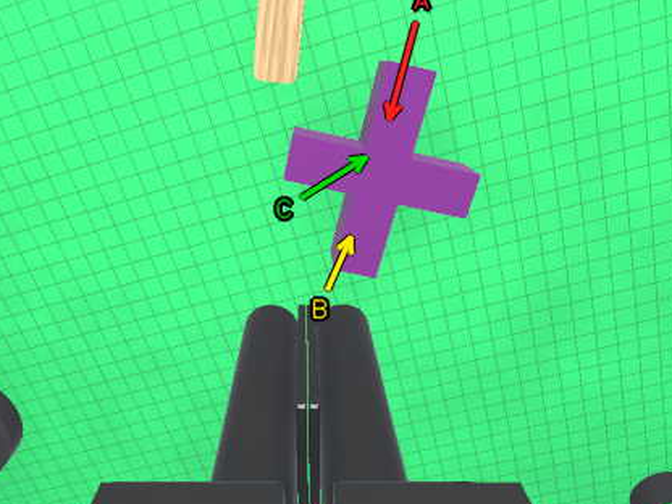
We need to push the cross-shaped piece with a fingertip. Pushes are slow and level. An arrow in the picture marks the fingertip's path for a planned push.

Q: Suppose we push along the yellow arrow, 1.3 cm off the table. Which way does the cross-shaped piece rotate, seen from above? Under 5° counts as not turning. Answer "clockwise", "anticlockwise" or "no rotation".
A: no rotation
